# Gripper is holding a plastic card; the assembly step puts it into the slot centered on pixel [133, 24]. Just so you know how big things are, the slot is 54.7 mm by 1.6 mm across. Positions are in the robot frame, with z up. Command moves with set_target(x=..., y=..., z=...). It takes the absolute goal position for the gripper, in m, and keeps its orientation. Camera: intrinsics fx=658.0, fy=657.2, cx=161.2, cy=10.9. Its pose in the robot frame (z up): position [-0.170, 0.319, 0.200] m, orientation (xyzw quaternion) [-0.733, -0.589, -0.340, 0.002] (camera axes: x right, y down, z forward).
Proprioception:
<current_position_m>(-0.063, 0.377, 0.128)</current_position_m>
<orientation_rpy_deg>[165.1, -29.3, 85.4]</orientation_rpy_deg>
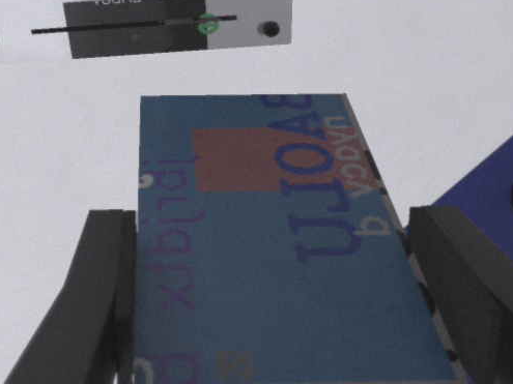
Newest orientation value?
[165.1, -29.3, 85.4]

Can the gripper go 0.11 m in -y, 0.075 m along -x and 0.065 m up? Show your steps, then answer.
Now at (-0.063, 0.377, 0.128)
Move by (-0.075, -0.110, 0.065)
x: -0.063 - 0.075 = -0.138
y: 0.377 - 0.110 = 0.267
z: 0.128 + 0.065 = 0.193
Final answer: set_target(x=-0.138, y=0.267, z=0.193)

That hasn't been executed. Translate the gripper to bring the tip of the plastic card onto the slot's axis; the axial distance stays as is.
set_target(x=-0.081, y=0.353, z=0.115)
